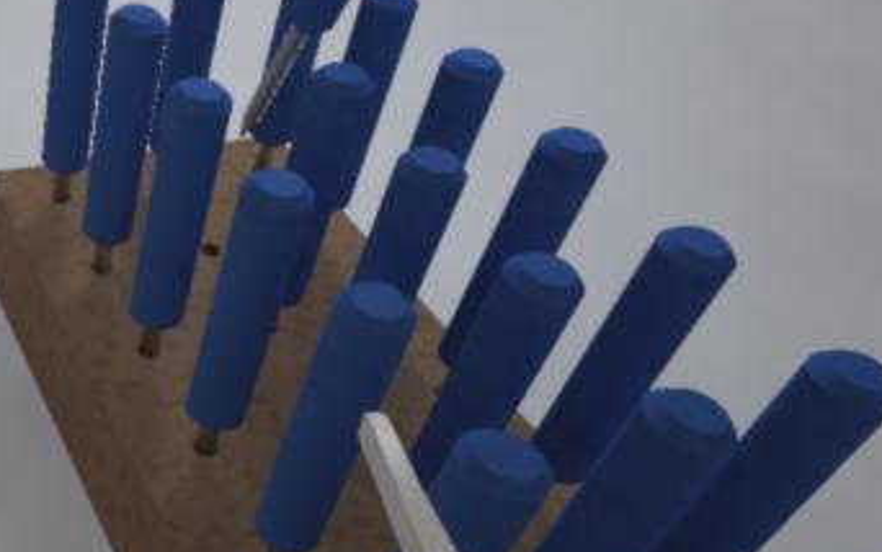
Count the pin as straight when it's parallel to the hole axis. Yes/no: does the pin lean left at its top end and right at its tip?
no
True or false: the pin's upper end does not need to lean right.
true
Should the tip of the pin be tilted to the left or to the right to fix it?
The tip should be tilted to the right.
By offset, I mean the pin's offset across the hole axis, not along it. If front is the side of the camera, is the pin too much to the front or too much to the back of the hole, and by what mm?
Too much to the back, 11 mm.
